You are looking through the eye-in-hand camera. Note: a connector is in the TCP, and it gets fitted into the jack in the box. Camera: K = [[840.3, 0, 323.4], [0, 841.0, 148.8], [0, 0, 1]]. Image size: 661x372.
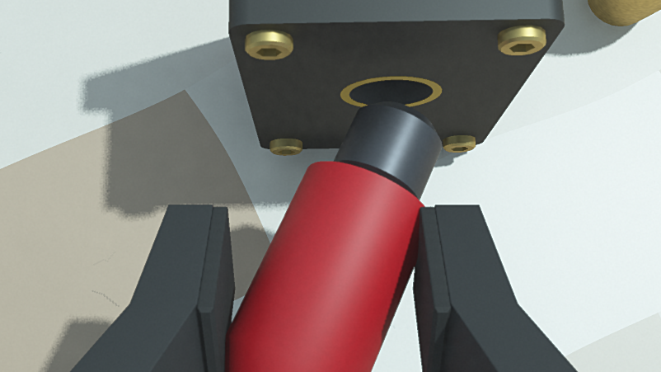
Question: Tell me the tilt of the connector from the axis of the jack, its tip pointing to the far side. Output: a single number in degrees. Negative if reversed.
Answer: +12
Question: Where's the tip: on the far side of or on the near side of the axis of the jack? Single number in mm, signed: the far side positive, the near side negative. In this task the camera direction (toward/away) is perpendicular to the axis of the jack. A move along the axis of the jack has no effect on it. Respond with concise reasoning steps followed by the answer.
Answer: Tip at (403, 120), jack at (390, 93)
Gap along the axis ≈ 8.6 mm
Pushed straight in, it lands at (401, 67)
Its miss has a component of 25.6 px to the near side
Scale that way ≈ 2.01 px/mm
Offset = 25.6 / 2.01 = 12.7 mm
=> -12.7
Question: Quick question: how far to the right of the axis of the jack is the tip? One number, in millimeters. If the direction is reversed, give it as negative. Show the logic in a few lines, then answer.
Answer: Tip at (403, 120), jack at (390, 93)
Gap along the axis ≈ 8.6 mm
Pushed straight in, it lands at (401, 67)
Its miss has a component of 11.5 px right
Scale that way ≈ 6.12 px/mm
Offset = 11.5 / 6.12 = 1.9 mm
=> +1.9
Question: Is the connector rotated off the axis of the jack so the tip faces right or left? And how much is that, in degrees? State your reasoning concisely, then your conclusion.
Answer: Tip at (403, 120)
30 mm back along its center line: (324, 295)
If it were straight, that would be at (412, 318)
The difference has a component of 85.5 px left
At about 7.0 px/mm, that's 85.5 / 7.0 = 12.2 mm
Its back end leans asin(12.2 / 30) = 24° that way, so its tip points right
=> right, 24°
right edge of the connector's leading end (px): (433, 130)
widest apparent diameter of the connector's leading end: 64 px
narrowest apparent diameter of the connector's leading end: 28 px
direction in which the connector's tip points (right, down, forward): [0.41, -0.83, 0.37]
